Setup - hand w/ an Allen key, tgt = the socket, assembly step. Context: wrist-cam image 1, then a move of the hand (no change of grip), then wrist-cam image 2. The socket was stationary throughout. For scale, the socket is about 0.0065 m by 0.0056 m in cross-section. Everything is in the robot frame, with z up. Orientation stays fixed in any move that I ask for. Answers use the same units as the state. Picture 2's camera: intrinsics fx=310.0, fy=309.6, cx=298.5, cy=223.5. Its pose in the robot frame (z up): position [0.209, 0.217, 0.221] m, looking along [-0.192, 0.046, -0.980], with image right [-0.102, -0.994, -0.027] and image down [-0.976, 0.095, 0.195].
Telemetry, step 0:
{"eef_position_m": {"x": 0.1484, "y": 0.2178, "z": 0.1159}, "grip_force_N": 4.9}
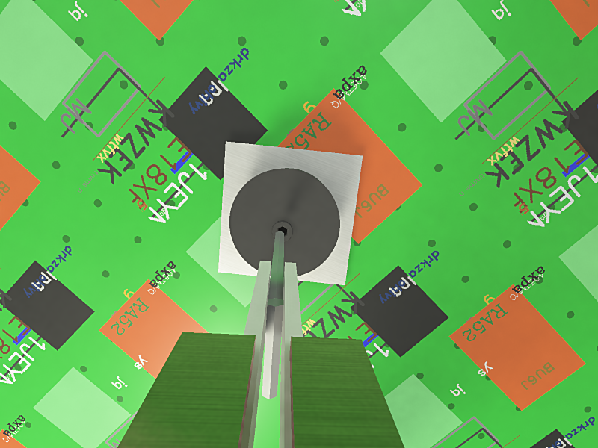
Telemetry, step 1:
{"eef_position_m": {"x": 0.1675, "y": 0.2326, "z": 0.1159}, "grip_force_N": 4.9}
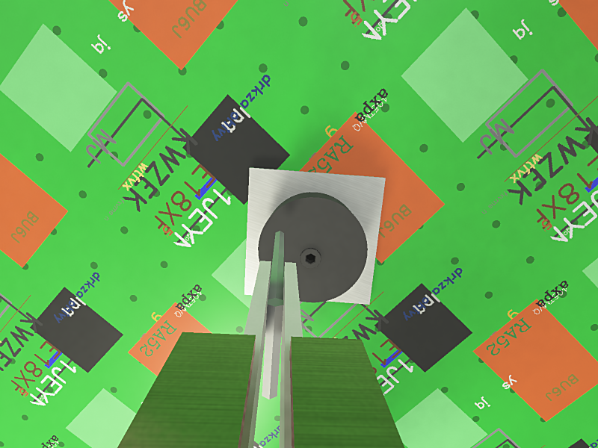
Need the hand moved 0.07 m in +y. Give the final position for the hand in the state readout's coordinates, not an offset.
{"x": 0.1675, "y": 0.3026, "z": 0.1159}
